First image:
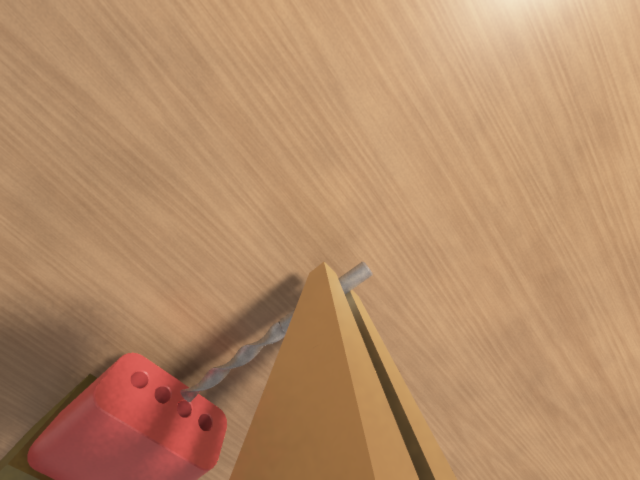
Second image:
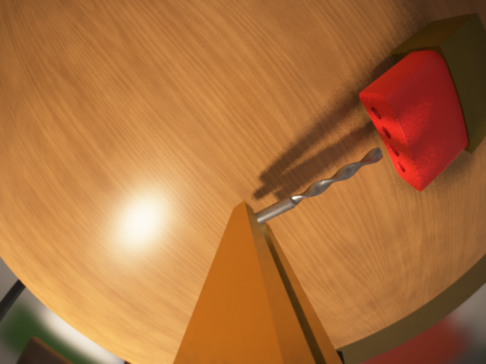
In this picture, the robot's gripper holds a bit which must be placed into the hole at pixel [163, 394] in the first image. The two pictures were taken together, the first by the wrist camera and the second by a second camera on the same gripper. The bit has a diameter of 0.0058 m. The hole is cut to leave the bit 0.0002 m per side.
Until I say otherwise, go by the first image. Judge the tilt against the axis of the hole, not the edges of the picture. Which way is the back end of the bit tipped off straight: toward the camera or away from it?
The back end is tipped away from the camera.
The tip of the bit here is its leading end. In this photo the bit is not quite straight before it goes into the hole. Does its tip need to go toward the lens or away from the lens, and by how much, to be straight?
Away from the lens, 7°
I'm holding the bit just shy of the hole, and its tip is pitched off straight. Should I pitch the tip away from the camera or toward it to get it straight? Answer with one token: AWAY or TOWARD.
AWAY
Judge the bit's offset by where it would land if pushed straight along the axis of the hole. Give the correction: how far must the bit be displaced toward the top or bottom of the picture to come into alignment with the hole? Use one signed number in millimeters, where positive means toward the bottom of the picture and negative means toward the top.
-5.8 mm
